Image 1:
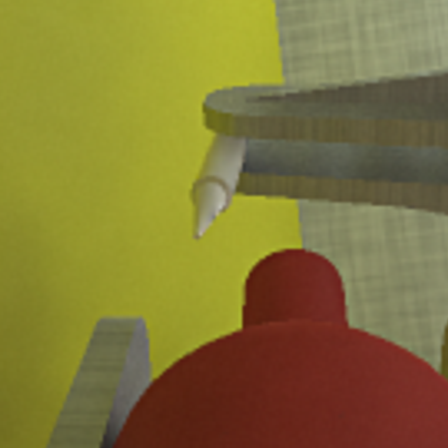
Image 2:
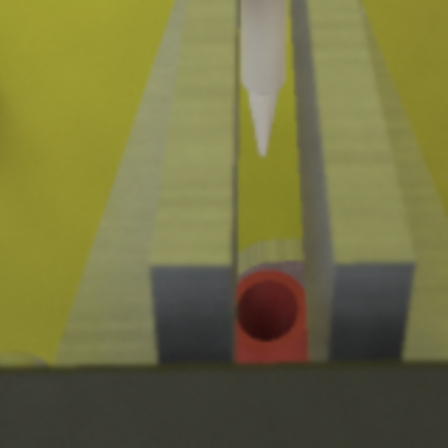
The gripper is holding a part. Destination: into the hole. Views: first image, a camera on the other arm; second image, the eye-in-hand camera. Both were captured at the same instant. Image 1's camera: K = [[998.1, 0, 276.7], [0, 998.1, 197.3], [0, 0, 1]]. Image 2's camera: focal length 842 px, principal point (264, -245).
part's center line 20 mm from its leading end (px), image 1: (213, 190)
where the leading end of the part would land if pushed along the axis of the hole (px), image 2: (269, 228)
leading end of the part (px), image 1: (196, 236)
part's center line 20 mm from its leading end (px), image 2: (263, 64)
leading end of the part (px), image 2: (262, 153)
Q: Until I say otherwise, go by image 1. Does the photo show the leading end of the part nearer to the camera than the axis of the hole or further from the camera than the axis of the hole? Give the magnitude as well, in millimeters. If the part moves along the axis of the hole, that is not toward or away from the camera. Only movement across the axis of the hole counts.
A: 1.8 mm further
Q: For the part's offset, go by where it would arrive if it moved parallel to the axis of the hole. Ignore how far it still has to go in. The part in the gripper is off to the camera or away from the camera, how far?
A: Away from the camera, 1.8 mm.
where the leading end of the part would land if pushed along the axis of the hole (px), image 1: (187, 297)
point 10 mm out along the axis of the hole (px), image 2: (262, 266)
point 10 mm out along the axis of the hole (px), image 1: (292, 256)
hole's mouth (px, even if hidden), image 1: (293, 292)
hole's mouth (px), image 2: (267, 309)
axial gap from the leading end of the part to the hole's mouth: 17.7 mm
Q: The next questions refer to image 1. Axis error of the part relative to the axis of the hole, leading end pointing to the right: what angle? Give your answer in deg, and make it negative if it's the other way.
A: -4
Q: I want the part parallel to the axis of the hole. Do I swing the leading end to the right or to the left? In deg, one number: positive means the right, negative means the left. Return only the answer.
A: 4
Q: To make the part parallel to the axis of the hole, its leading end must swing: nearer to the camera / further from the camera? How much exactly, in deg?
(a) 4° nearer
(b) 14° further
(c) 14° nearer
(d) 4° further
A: d
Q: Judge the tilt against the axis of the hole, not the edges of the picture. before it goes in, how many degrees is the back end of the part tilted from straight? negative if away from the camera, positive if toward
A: -4°
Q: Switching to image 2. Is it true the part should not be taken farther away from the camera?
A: Yes
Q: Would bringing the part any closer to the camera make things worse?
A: No
